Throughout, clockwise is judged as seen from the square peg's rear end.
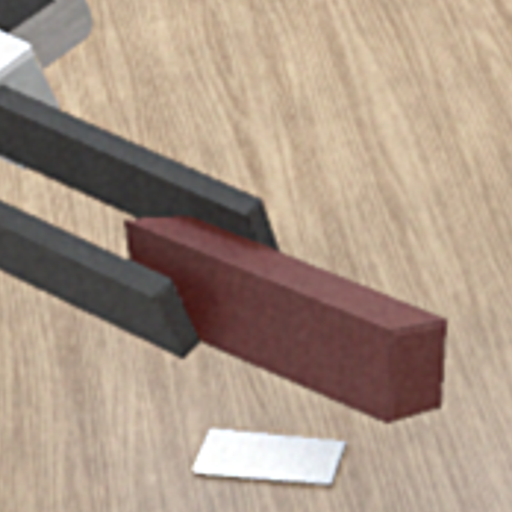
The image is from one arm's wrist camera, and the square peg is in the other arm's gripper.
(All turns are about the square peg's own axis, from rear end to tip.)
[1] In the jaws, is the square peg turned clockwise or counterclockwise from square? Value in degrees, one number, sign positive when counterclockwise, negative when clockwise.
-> 28
